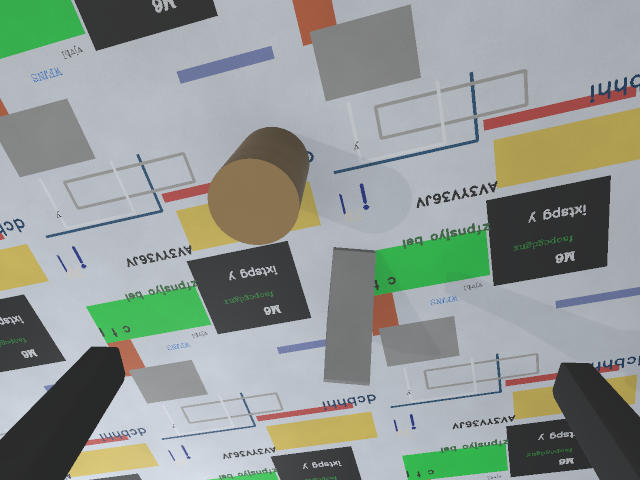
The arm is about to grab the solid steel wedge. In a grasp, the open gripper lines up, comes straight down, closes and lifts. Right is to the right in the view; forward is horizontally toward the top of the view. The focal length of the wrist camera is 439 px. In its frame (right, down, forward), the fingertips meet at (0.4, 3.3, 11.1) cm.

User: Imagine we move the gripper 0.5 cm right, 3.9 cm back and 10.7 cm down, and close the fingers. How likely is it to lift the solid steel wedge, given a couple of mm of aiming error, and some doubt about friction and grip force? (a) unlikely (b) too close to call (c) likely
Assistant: b
